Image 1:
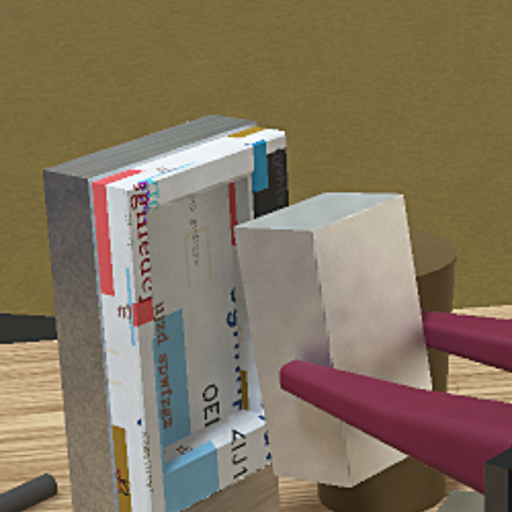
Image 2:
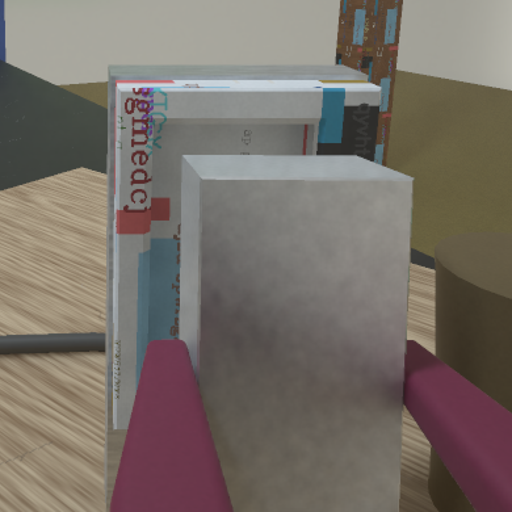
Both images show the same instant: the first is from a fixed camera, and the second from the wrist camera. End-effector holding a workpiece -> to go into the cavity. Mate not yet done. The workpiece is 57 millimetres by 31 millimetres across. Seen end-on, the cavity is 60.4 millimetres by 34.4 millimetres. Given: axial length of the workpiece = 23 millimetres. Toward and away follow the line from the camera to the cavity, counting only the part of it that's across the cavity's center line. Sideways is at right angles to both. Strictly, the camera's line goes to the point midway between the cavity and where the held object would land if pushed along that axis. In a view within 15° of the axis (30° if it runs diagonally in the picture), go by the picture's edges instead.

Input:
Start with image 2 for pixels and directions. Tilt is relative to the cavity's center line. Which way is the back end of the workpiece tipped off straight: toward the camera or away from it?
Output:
The back end is tipped toward the camera.
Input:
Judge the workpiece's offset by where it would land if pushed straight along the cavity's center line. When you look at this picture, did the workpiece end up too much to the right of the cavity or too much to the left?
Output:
right
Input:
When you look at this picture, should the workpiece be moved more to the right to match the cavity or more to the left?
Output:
left
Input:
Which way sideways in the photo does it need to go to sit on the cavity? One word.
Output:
left
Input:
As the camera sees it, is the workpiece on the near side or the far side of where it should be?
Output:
the near side
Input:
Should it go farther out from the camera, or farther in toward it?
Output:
Farther out from the camera, 1 mm.
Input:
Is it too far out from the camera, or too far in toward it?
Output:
Too far in toward the camera, 1 mm.
